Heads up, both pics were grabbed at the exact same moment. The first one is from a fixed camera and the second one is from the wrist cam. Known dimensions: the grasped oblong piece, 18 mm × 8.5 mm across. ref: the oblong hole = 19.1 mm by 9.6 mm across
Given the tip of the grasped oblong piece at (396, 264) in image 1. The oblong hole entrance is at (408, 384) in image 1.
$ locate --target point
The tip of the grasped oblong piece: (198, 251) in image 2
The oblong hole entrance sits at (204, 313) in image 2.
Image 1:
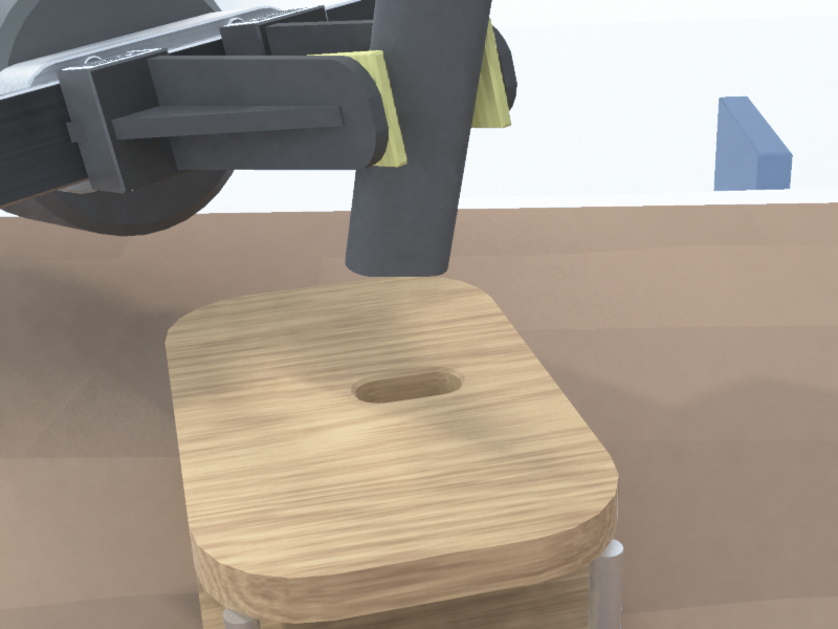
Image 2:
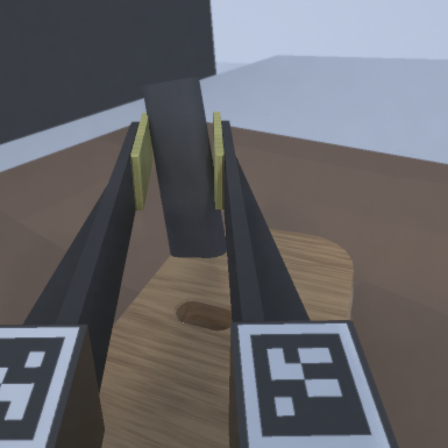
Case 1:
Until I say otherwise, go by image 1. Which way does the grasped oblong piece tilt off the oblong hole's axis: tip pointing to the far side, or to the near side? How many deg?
6 deg to the far side

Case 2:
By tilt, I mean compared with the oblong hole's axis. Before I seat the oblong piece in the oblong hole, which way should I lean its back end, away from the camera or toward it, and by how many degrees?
Away from the camera, by 6 degrees.

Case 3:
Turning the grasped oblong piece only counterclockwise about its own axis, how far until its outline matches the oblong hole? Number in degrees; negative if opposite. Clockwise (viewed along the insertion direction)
-2

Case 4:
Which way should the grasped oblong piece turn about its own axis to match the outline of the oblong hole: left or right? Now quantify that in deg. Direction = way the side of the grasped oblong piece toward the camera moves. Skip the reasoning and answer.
2 deg left

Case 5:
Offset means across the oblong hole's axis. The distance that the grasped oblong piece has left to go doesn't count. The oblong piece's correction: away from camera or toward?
Toward the camera.

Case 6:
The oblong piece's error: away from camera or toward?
Away from the camera.

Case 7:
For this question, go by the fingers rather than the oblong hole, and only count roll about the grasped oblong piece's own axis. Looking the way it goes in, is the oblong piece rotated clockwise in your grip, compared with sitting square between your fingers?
Yes

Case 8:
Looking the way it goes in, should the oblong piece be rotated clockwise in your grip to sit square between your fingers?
No
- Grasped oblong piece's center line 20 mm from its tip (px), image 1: (412, 156)
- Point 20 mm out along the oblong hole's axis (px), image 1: (403, 280)
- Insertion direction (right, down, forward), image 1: [0.04, 0.91, 0.41]
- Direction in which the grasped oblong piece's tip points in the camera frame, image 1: [-0.13, 0.86, 0.50]
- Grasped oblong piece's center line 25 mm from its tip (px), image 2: (184, 168)
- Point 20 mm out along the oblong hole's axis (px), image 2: (198, 256)
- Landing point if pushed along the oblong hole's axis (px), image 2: (205, 316)
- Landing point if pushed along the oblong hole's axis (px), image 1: (403, 382)

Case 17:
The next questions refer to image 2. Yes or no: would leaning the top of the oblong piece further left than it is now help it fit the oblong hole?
no

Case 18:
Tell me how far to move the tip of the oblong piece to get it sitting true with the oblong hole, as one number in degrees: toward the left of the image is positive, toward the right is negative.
4°
